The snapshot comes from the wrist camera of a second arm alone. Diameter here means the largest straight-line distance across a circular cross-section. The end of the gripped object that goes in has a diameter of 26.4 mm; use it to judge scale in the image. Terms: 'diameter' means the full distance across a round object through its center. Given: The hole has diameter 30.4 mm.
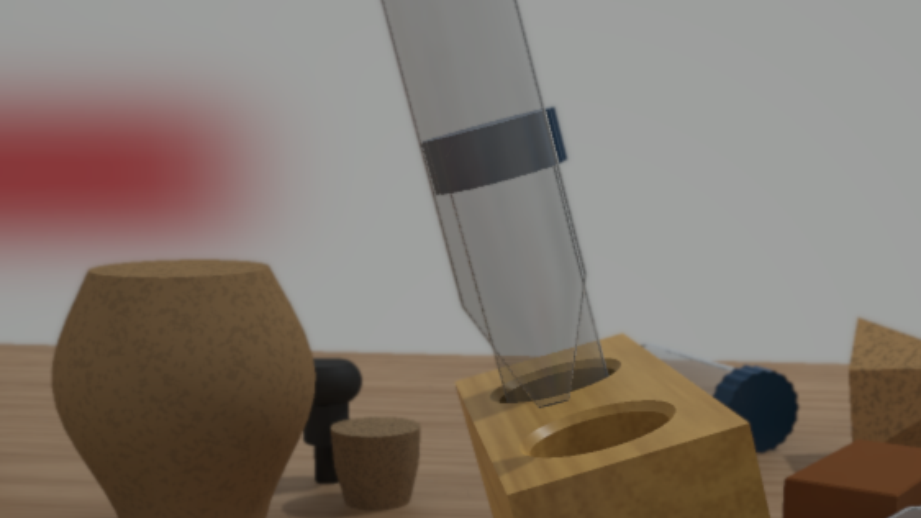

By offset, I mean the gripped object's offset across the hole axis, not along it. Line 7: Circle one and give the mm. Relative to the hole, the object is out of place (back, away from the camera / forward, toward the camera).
Forward, toward the camera, 7 mm
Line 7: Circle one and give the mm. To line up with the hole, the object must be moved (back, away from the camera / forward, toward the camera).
Back, away from the camera, 7 mm
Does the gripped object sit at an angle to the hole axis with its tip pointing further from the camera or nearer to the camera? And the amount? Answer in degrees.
10° nearer
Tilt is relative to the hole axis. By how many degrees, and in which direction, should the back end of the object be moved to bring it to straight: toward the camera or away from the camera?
10°, toward the camera
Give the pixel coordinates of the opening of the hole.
(596, 427)
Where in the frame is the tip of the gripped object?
(553, 403)
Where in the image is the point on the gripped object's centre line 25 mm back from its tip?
(522, 284)
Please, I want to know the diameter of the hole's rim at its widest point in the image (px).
144
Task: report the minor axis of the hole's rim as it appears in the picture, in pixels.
38
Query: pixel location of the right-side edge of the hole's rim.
(666, 409)
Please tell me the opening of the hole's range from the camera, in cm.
27.7 cm
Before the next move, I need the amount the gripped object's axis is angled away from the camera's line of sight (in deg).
86
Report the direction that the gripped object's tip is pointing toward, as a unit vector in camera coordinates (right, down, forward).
[0.25, 0.96, 0.09]
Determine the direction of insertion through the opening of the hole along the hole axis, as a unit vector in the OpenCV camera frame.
[0.25, 0.93, 0.26]
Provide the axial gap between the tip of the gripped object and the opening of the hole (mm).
9
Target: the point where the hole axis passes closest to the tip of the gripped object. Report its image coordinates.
(586, 387)
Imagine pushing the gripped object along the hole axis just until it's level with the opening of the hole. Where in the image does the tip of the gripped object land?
(564, 444)
